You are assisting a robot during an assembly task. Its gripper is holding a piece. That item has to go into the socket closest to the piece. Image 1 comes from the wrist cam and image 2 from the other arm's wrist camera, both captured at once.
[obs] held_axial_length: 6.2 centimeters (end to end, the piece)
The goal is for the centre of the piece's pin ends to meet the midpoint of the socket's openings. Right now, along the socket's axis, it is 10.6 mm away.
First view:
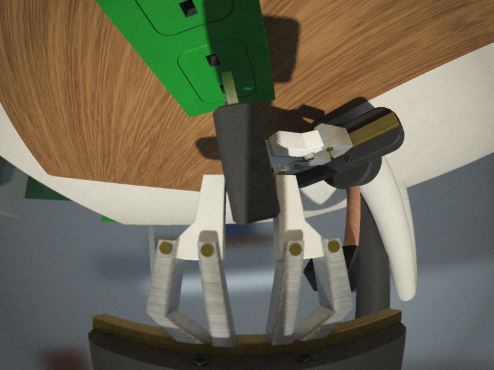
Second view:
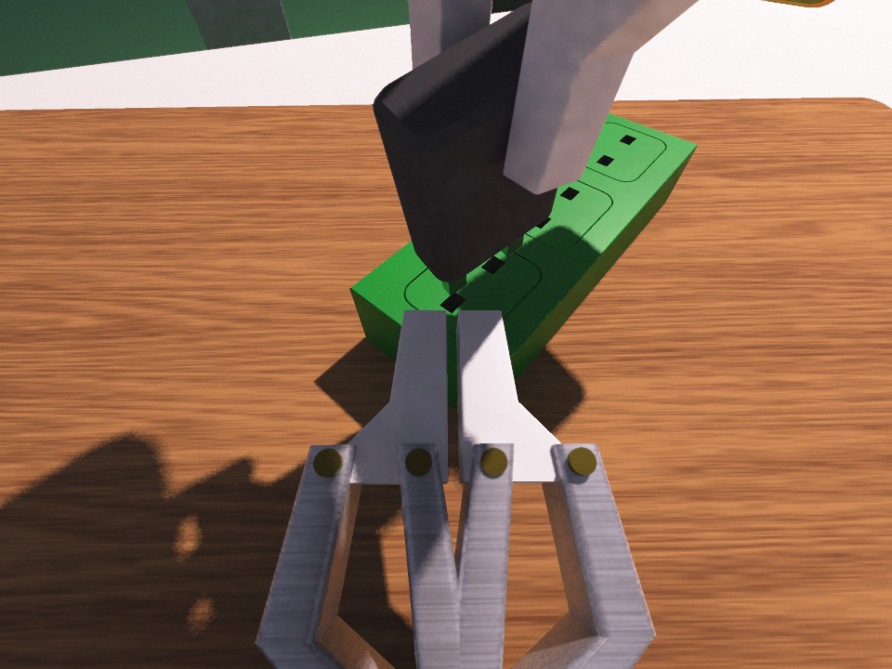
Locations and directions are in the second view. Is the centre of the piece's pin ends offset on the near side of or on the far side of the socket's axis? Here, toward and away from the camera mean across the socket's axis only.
Near side
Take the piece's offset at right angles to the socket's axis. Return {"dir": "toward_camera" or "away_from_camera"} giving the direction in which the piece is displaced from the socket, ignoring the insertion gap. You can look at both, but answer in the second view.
{"dir": "toward_camera"}
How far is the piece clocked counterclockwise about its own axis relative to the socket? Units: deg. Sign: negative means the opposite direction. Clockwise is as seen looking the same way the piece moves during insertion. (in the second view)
-14
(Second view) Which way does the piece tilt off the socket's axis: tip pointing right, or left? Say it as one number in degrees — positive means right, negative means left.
3
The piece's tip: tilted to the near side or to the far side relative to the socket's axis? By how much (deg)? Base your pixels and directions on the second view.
13° to the far side
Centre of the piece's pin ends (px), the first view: [227, 88]
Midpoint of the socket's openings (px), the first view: [219, 75]
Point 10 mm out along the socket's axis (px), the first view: [220, 88]
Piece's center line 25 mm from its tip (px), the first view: [236, 134]
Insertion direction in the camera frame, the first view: [-0.08, -0.96, 0.27]
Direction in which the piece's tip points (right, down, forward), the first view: [-0.20, -0.98, 0.07]
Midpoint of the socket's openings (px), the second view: [473, 283]
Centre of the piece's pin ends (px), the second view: [483, 266]
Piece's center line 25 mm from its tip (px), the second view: [483, 214]
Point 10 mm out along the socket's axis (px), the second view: [475, 262]
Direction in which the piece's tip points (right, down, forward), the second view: [0.09, 0.36, 0.93]
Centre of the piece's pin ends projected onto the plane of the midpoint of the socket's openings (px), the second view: [480, 288]
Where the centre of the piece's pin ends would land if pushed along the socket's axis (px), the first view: [226, 74]
